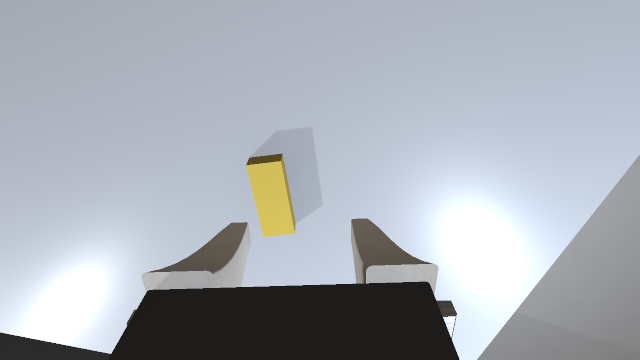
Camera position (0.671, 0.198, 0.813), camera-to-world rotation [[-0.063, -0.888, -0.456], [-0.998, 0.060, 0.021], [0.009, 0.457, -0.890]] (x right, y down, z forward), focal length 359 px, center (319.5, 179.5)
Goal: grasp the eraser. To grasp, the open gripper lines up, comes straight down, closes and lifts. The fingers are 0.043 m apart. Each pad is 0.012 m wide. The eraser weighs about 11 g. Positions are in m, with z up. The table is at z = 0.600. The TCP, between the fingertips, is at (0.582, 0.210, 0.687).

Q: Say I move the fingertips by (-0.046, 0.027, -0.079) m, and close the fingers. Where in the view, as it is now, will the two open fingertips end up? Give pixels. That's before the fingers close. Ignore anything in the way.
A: (239, 222) and (303, 220)

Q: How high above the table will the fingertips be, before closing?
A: 0.009 m

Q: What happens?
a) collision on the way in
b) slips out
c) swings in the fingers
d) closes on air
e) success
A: e

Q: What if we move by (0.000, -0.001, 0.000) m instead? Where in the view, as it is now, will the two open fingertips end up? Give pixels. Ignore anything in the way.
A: (251, 232) and (352, 229)

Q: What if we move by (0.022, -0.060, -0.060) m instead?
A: (371, 128) and (451, 125)

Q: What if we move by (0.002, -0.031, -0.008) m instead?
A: (322, 213) and (420, 210)

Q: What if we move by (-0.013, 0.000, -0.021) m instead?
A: (260, 230) and (348, 227)
